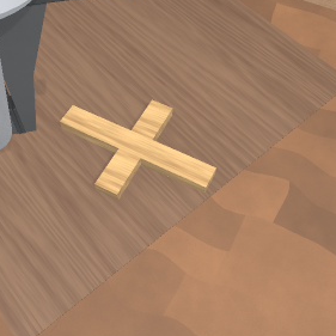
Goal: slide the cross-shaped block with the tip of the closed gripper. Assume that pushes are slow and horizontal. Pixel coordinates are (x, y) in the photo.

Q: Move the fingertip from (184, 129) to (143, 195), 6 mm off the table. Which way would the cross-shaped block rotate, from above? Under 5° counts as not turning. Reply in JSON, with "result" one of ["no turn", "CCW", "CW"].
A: {"result": "CW"}
